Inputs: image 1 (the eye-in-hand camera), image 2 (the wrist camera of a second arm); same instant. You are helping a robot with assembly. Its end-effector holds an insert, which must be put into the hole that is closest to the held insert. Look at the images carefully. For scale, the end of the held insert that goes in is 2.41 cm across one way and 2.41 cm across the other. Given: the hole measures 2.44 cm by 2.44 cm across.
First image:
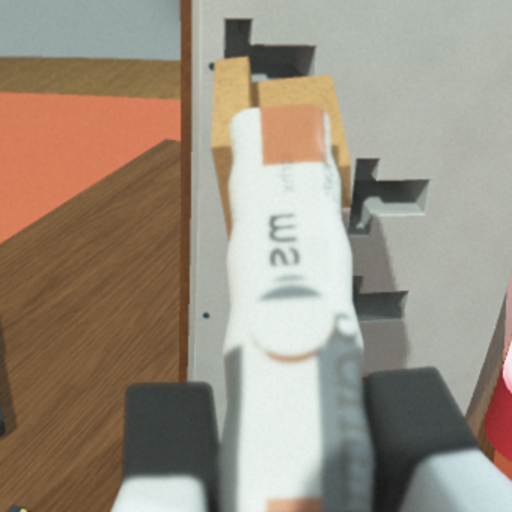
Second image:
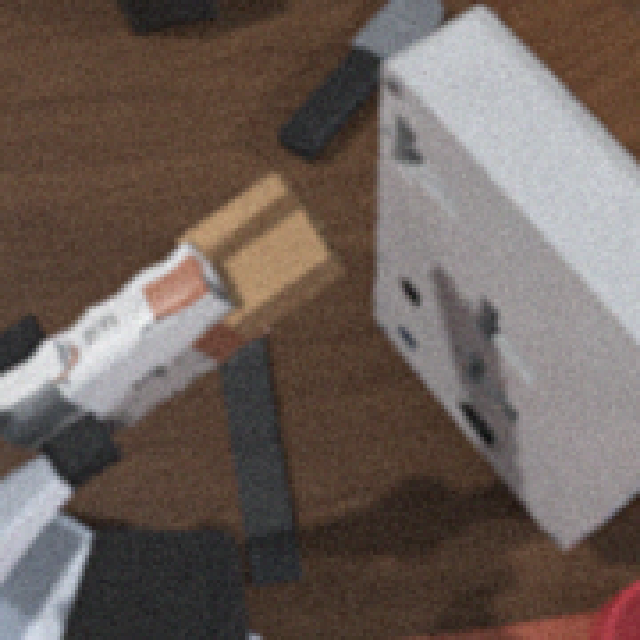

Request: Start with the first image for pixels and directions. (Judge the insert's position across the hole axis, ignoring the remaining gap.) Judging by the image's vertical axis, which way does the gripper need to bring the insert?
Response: Up
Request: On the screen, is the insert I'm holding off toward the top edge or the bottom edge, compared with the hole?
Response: bottom
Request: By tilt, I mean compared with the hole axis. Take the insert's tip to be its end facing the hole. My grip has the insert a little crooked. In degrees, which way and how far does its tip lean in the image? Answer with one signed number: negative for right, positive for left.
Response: -6°
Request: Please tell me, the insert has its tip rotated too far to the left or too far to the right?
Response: Too far to the right.
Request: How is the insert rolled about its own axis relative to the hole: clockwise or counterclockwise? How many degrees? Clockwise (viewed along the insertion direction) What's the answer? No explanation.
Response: 10 degrees counterclockwise
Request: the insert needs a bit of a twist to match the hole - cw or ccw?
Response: cw
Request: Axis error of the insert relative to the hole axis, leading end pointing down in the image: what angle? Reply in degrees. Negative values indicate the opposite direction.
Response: -20
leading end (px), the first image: (277, 98)
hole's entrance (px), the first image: (270, 66)
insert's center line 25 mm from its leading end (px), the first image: (284, 175)
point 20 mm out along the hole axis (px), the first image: (286, 84)
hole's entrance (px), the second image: (425, 173)
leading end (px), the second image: (317, 227)
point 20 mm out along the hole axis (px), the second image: (359, 216)
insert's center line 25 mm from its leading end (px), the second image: (234, 284)
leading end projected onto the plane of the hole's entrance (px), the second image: (414, 163)
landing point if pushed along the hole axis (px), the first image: (255, 68)
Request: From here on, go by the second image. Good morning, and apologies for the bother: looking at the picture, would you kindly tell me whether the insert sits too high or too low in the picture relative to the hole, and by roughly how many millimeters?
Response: Too high, by 3.5 mm
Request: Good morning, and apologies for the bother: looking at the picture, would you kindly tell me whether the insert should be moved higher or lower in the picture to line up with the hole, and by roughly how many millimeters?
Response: Lower, by 3.5 mm
